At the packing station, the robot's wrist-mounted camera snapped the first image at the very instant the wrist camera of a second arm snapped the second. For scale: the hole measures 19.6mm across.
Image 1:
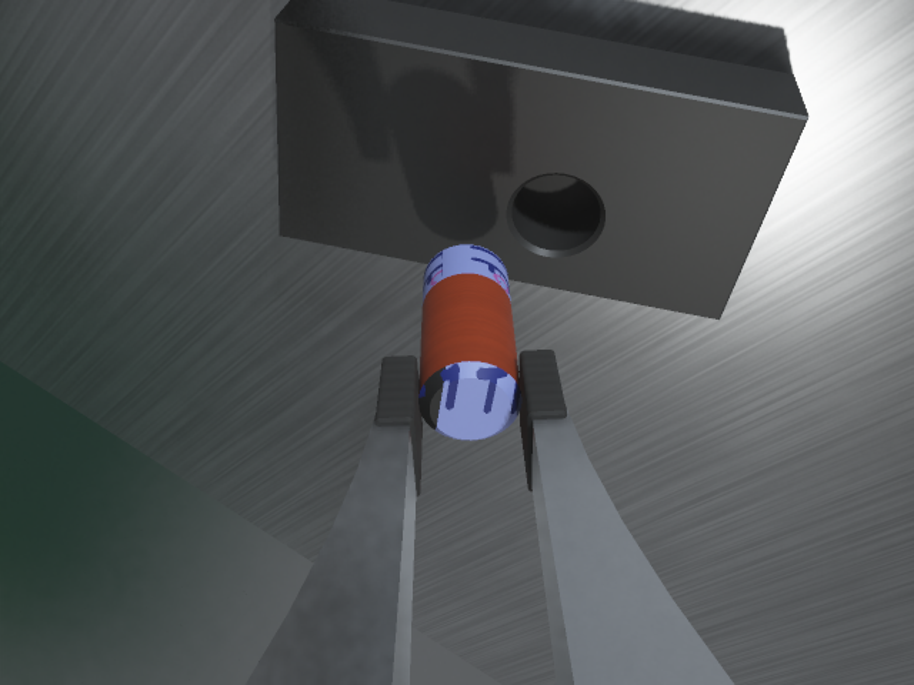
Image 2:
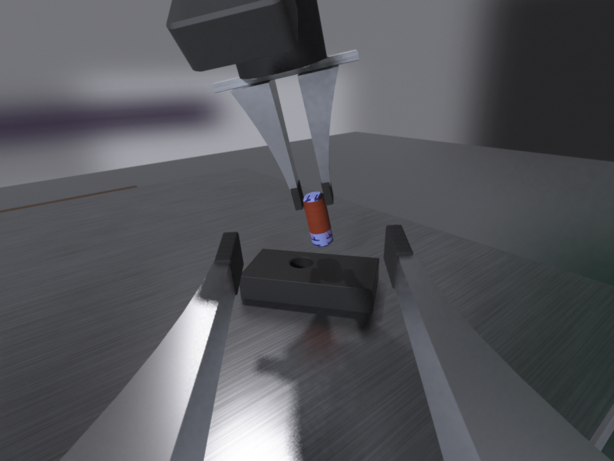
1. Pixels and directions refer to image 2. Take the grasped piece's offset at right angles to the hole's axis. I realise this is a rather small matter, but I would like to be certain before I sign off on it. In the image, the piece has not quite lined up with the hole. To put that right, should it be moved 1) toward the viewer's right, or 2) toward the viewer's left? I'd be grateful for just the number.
2

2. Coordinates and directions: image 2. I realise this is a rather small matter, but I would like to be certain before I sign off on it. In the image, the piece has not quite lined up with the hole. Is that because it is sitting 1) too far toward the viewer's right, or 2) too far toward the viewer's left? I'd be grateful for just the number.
1

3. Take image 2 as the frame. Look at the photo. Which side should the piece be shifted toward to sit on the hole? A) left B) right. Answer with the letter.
A

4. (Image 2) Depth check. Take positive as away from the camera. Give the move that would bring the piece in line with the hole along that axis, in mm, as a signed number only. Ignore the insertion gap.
-5.0

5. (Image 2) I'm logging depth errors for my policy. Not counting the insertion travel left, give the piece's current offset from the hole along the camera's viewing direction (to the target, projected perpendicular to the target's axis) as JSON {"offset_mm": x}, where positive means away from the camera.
{"offset_mm": 5.0}

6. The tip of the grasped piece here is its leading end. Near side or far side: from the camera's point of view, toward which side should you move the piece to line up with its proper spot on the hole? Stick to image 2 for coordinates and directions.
Near side

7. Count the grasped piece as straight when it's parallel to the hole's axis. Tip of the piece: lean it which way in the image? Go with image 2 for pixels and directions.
Left

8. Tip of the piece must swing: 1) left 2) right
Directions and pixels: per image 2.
1

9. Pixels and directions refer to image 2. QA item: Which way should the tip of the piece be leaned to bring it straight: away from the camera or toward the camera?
The tip should be leaned 4° toward the camera.
